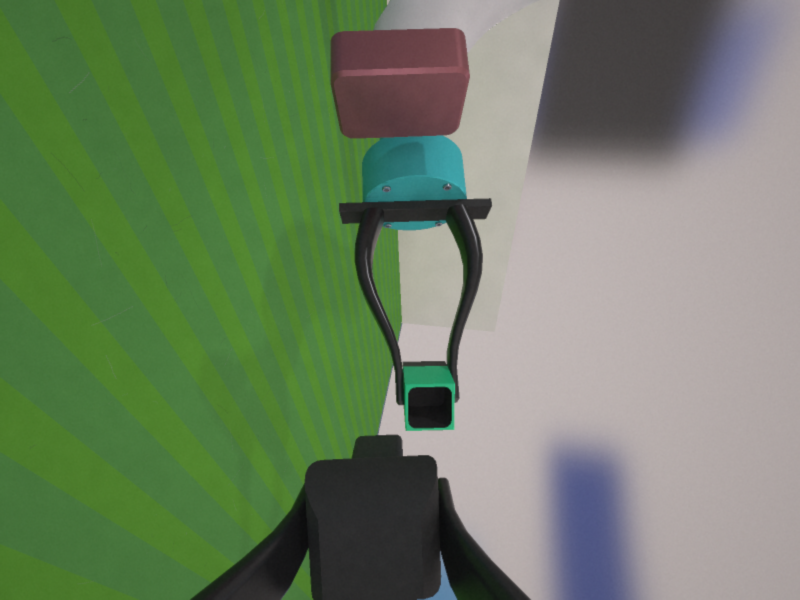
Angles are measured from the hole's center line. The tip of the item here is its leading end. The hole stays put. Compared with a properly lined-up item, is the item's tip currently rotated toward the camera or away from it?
The tip is rotated 5.2° away from the camera.

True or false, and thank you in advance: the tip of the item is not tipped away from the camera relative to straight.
False

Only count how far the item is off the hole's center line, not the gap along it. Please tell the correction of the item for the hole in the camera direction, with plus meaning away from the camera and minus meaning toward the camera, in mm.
-3.2 mm

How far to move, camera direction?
3.2 mm toward the camera.

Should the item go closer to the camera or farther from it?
Closer

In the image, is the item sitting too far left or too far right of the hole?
Left

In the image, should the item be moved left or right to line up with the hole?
Right
